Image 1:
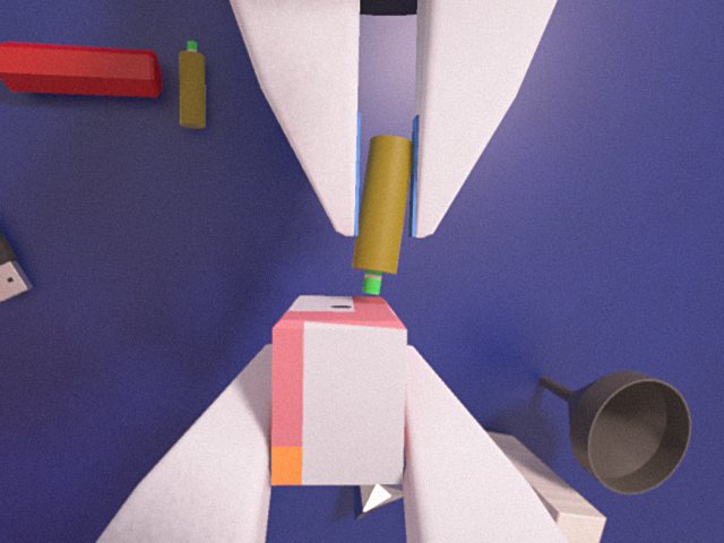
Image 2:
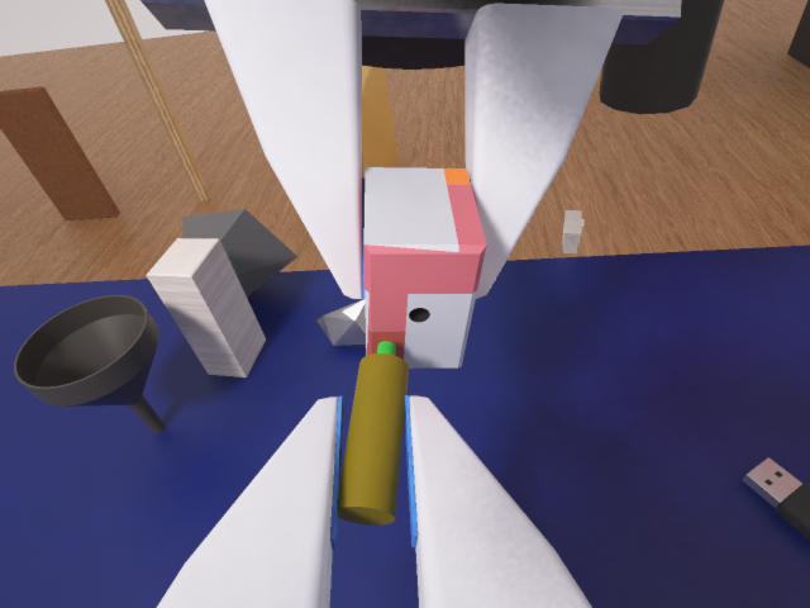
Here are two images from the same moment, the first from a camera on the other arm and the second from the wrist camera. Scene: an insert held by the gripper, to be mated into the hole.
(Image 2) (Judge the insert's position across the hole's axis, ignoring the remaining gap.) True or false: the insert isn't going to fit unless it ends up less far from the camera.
True
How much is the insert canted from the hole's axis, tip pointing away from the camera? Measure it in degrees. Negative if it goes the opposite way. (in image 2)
-5
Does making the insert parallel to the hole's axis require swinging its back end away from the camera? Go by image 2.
no
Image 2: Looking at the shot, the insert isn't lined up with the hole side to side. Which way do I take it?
Right
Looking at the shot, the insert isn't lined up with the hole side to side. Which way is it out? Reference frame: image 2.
Left
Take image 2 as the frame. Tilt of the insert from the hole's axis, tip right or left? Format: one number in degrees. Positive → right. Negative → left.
8
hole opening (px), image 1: [341, 306]
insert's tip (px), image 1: [370, 293]
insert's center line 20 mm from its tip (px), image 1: [384, 197]
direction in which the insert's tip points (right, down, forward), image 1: [-0.14, 0.99, -0.04]
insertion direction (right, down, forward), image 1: [-0.02, 1.00, 0.06]
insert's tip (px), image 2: [387, 346]
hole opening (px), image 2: [419, 315]
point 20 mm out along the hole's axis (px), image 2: [428, 407]
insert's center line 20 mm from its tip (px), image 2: [374, 444]
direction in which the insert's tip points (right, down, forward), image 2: [0.09, -0.77, 0.63]
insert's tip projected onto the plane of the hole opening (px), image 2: [386, 339]
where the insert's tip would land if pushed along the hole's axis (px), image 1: [370, 302]
